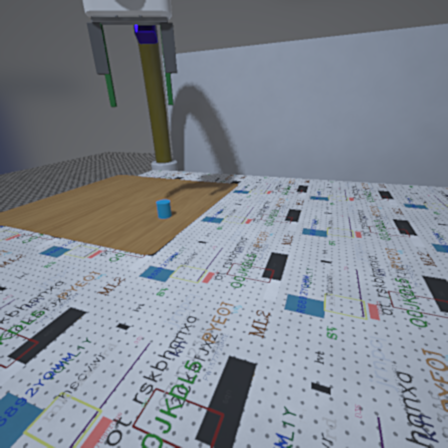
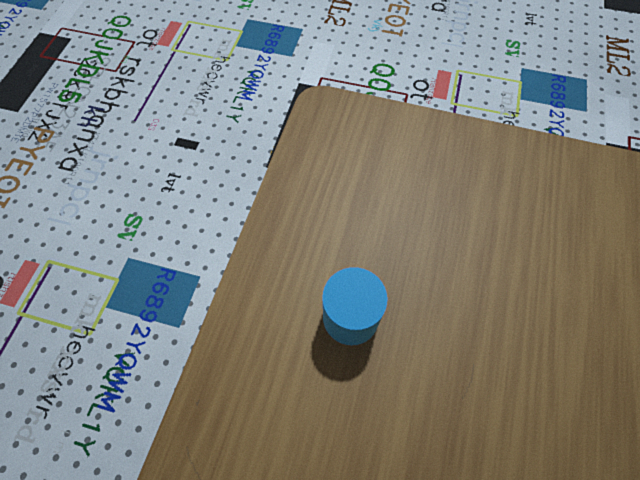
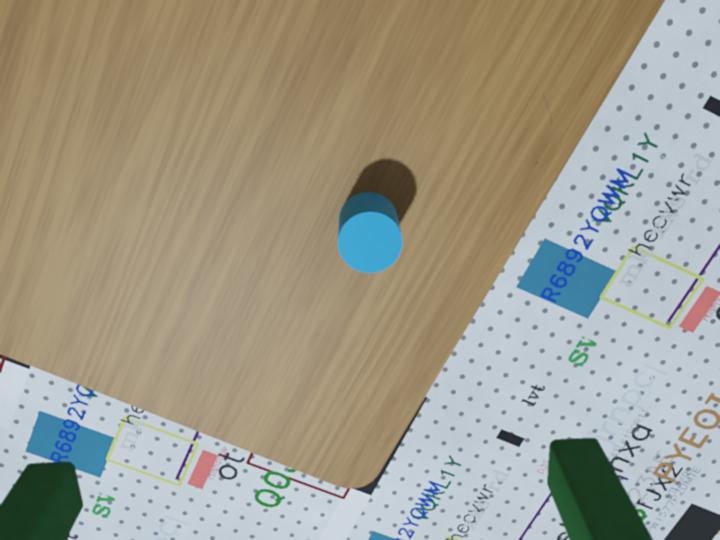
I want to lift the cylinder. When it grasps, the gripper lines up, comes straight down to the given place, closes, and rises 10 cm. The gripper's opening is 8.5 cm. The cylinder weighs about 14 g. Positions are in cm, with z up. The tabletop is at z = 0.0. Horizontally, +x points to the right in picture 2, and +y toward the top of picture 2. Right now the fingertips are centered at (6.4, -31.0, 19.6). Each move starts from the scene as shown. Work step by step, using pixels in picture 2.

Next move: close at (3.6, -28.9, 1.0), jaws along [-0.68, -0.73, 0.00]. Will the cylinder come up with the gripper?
Open fingertips: (261, 359) and (387, 228)
Their height above the table: 1.0 cm
Way in: clear.
The fingers overlap it by 2.0 cm from their tips.
They meet a corner or a slope.
That's too steep for friction to hold.
Answer: No

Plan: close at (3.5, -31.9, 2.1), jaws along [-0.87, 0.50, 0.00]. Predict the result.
Open fingertips: (240, 301) and (424, 408)
Their height above the table: 2.1 cm
Way in: clear.
Between the pads: nothing. They close 0.5 cm to the side of it.
Answer: The fingers miss it, and close on air.

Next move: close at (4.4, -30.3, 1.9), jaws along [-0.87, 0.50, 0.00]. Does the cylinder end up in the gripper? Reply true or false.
Open fingertips: (264, 268) and (442, 366)
Their height above the table: 1.9 cm
Way in: clear.
The fingers overlap it by 1.1 cm from their tips.
Width at the pads: 2.5 cm
Once gripped, the pads press on it about 5° from head-on.
Weight: about 14 g
Center of mass: (352, 308), 0.5 cm horizontally from the middle of where it's gripped
The pads can hold that.
Answer: true

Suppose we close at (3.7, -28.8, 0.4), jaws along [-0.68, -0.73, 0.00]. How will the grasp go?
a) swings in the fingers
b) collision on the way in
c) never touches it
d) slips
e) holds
Open fingertips: (264, 360) and (387, 233)
Their height above the table: 0.4 cm
Way in: clear.
The fingers overlap it by 2.6 cm from their tips.
They meet a corner or a slope.
That's too steep for friction to hold.
Answer: d
